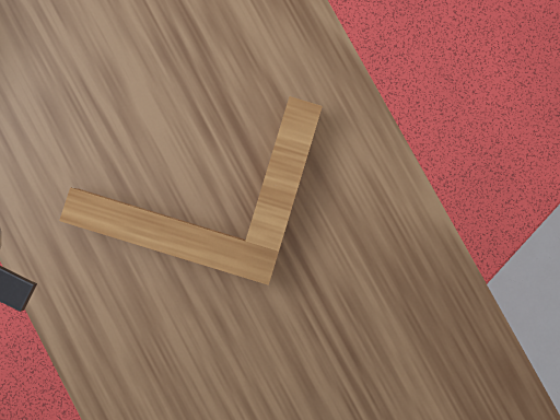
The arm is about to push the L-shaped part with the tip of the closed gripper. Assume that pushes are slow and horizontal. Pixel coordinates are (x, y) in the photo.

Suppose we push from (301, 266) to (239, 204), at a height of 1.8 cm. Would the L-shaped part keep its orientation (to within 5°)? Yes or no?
No
